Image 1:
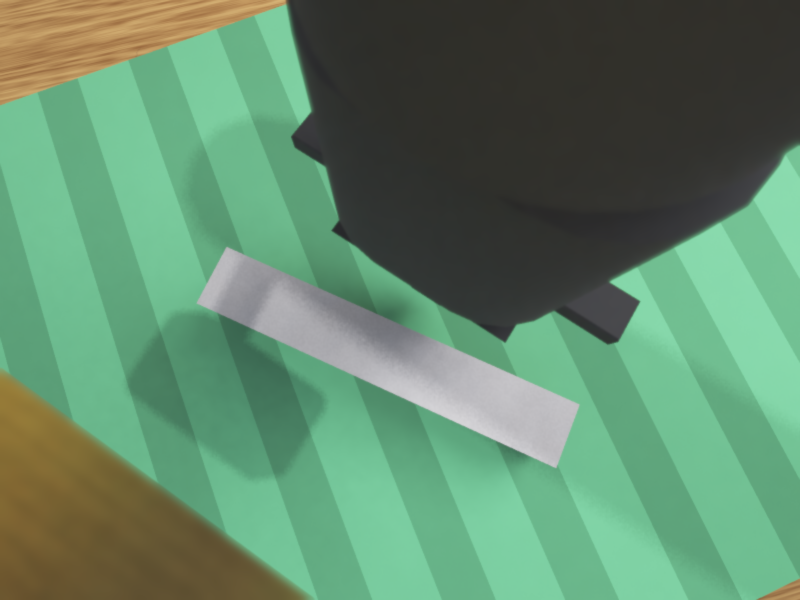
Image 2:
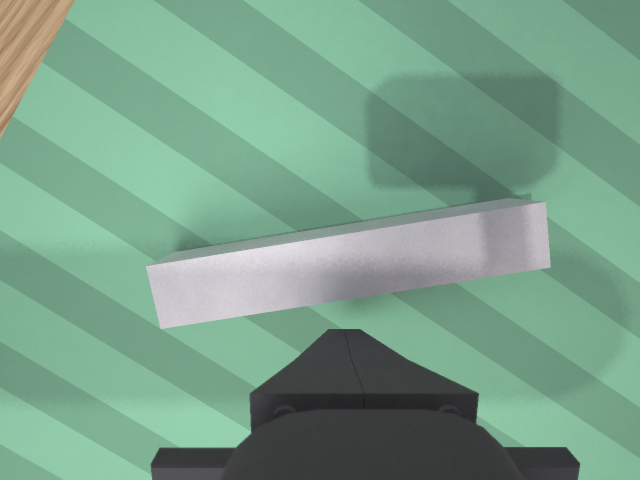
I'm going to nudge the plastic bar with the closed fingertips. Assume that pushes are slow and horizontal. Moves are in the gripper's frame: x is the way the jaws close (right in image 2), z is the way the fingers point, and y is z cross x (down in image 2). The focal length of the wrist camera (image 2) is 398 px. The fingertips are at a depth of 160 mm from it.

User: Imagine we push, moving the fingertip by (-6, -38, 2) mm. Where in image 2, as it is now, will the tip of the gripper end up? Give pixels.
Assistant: (330, 241)

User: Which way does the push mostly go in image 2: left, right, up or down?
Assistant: up

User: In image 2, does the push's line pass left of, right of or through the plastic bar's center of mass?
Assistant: Left of it

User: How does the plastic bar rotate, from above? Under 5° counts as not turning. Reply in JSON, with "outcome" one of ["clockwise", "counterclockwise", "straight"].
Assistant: {"outcome": "clockwise"}
